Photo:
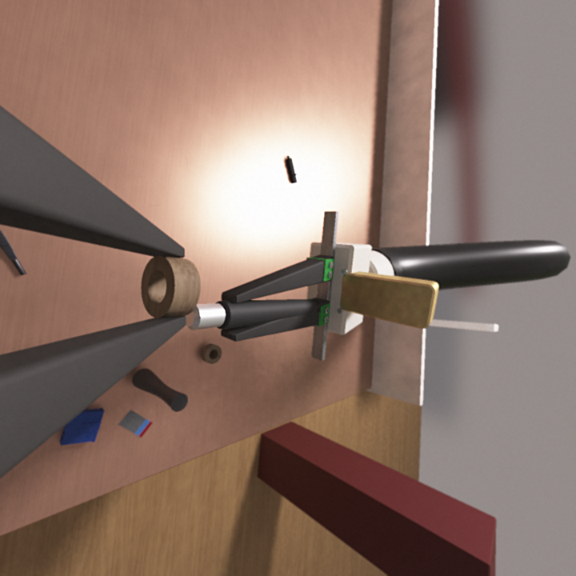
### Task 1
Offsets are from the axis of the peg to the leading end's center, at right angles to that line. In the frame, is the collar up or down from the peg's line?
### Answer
It's up from the line in the frame.
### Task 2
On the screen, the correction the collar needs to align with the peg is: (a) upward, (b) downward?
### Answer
(b) downward
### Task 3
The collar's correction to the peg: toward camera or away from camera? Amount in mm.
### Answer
Away from camera, 4 mm.
